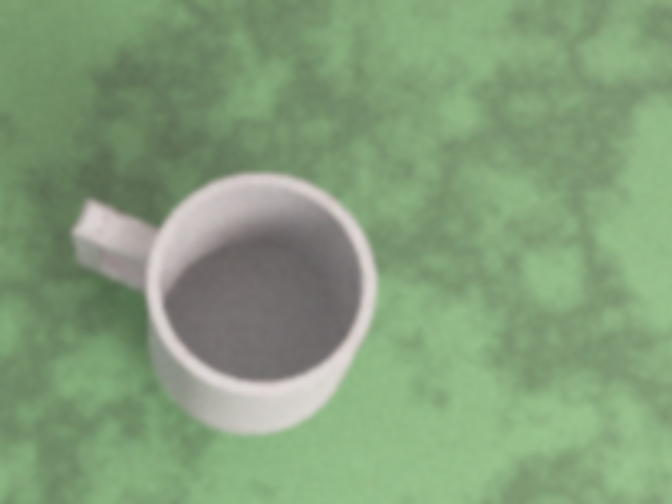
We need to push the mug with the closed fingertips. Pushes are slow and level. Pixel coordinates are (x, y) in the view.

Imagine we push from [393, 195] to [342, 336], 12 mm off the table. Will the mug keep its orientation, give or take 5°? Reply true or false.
false

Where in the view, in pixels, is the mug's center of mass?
[237, 306]
